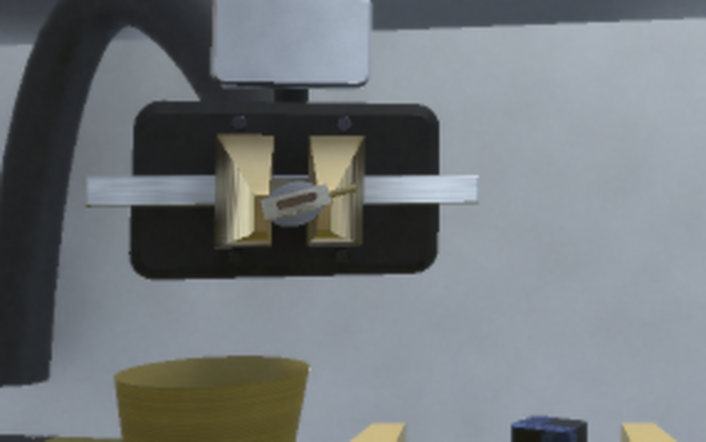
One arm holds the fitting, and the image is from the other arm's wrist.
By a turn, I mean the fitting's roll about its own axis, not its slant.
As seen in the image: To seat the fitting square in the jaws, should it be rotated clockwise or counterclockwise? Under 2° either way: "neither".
clockwise

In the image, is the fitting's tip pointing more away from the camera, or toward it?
toward
